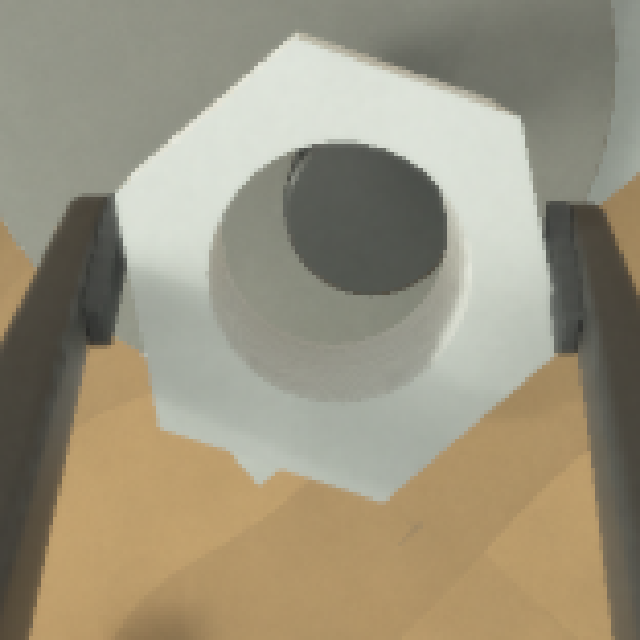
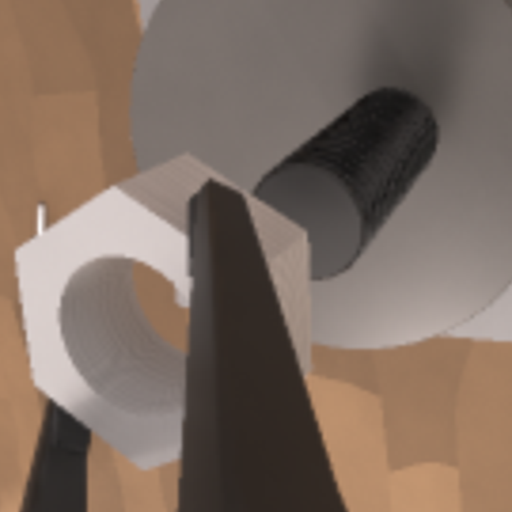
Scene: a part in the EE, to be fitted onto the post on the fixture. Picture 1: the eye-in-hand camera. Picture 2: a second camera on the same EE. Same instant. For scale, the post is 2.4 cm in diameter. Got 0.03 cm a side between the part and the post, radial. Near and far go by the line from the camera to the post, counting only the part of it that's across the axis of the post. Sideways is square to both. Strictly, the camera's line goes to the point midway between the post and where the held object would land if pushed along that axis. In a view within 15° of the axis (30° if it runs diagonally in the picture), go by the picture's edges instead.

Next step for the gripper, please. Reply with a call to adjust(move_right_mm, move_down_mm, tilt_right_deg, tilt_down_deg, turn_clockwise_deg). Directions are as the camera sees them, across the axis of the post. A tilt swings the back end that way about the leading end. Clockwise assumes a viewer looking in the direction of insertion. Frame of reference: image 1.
adjust(4.3, 5.2, -2, 4, 0)
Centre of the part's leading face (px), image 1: [335, 231]
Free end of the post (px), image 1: [371, 212]
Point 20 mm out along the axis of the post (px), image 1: [373, 253]
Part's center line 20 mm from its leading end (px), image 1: [340, 271]
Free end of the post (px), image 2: [304, 224]
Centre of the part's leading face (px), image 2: [198, 288]
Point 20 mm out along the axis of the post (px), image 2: [262, 267]
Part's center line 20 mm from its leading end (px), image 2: [130, 337]
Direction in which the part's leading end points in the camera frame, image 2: [0.52, -0.24, 0.82]
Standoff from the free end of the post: 30.3 mm
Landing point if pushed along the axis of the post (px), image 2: [271, 221]
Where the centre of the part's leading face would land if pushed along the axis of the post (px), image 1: [338, 174]

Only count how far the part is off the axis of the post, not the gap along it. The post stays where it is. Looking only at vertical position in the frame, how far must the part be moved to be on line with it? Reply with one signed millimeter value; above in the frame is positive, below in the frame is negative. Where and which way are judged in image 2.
-4.7 mm

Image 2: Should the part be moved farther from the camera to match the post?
No

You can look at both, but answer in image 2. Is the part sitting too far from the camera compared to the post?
Yes
